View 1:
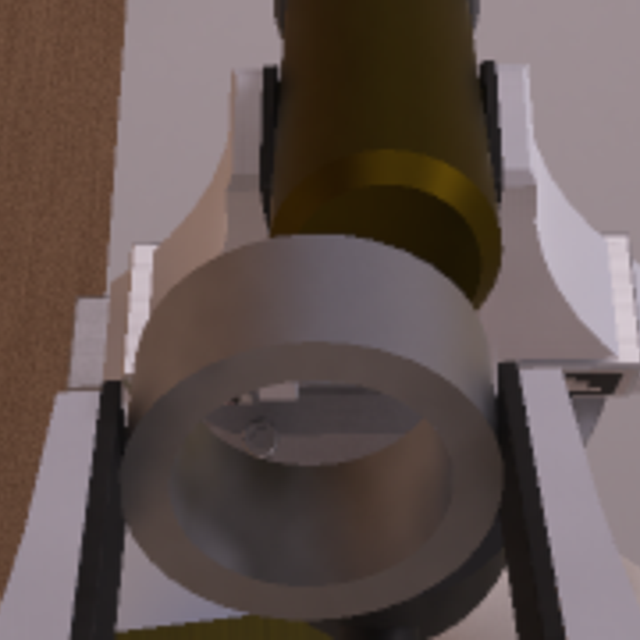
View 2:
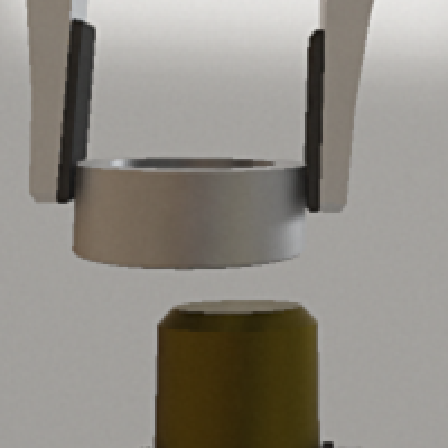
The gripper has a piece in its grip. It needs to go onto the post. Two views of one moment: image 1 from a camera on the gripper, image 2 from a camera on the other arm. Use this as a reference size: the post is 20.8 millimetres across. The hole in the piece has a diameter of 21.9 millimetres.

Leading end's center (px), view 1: (313, 369)
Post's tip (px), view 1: (385, 268)
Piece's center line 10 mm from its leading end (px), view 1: (312, 477)
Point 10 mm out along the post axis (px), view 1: (388, 352)
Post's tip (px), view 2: (238, 305)
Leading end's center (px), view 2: (190, 249)
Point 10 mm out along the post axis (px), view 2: (238, 225)
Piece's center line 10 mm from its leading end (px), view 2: (192, 169)
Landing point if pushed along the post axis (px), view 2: (188, 309)
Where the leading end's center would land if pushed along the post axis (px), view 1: (315, 308)

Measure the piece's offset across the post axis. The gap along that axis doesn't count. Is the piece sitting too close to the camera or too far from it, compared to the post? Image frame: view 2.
Too close

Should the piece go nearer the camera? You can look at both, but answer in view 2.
No

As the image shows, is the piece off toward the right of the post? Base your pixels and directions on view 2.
No

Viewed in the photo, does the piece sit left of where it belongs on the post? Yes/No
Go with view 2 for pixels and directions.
Yes

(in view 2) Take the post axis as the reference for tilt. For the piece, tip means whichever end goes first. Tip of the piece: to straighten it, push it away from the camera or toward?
Toward

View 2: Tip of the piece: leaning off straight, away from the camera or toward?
Away

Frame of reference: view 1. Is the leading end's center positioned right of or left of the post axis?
Left

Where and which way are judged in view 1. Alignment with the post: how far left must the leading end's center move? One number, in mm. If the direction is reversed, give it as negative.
-6.1
